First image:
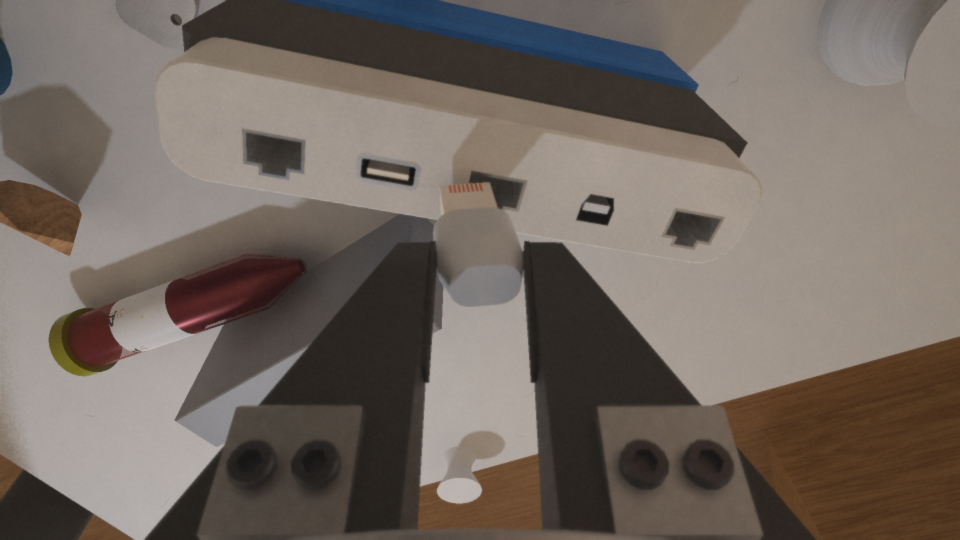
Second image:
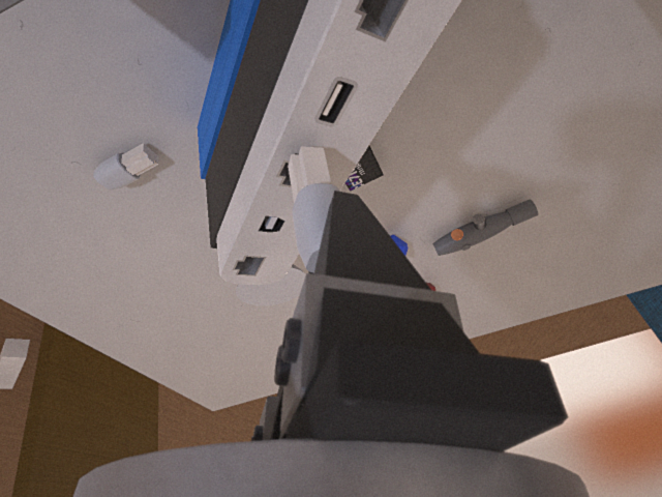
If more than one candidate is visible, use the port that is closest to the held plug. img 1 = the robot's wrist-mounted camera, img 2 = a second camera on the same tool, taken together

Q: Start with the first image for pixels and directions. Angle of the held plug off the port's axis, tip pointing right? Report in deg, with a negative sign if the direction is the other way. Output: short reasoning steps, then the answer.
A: Tip at [464, 195]
30 mm back along its center line: [483, 274]
If it were straight, that would be at [465, 271]
The difference has a component of 16.8 px right
At about 5.23 px/mm, that's 16.8 / 5.23 = 3.2 mm
Its back end leans asin(3.2 / 30) = 6° that way, so its tip points left
So: -6
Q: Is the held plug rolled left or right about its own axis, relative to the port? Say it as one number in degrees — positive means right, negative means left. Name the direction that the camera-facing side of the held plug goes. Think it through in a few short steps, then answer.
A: Across its tip, its midline runs from [440, 197] to [489, 194]
Matched to the port, that would run from [440, 192] to [488, 198]
So it's rolled about 12° left
So: -12
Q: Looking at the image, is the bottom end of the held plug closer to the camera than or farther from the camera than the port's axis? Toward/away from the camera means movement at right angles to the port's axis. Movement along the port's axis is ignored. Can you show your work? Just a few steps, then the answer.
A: The first image: tip at [464, 195], port at [495, 191]
The second image: tip at [307, 160], port at [299, 172]
Let g be the gap along the axis, d the offset away from the first image's camera, and s the offset to the right in the first image
s ≈ -7.3 mm
In the first image it looks 0.2 mm out along the axis: 0.47 g + 0.88 d + 0.05 s = 0.2
In the second image it looks -2.6 mm out along the axis: 0.7 g - 0.22 d + 0.68 s = -2.6
Solving: g = 3.1 mm, d = -1.0 mm
So: Closer
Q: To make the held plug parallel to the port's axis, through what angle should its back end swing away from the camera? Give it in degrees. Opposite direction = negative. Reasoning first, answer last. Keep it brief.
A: If it were straight, the held plug would be seen about 28° from end-on
It's seen about 31° from end-on
Its back end leans 31 - 28 = 3° farther from the camera, so its tip points closer to the camera
So: -3
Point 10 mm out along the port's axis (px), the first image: [497, 212]
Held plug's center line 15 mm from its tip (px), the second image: [315, 201]
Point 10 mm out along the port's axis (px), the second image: [305, 195]
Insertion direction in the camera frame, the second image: [-0.23, -0.80, 0.56]
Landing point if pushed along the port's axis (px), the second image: [305, 153]
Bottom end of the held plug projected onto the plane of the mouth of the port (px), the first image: [464, 189]
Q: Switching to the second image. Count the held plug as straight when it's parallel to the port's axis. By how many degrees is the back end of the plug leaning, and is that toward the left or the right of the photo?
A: 4°, toward the left.
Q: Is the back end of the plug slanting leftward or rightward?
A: It slants leftward.
